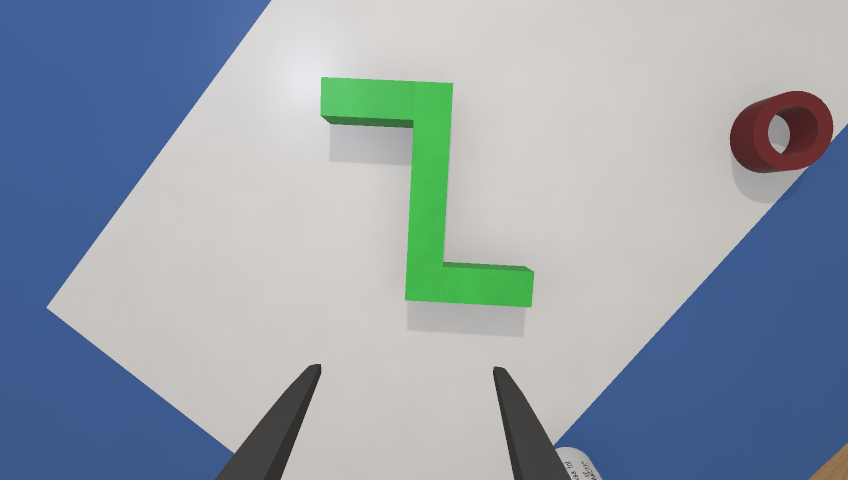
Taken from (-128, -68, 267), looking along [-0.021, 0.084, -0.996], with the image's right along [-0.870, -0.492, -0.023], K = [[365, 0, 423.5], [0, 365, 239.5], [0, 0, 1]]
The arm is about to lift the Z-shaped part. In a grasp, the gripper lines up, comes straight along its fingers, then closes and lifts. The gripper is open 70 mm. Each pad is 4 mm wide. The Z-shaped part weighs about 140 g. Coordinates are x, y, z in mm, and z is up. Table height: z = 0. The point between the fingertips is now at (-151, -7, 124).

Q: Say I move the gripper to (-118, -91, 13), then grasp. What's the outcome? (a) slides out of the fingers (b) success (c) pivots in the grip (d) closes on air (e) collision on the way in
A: b

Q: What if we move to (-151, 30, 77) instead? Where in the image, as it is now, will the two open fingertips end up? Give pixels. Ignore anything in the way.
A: (316, 386) and (444, 388)

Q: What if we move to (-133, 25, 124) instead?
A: (246, 410) and (415, 413)
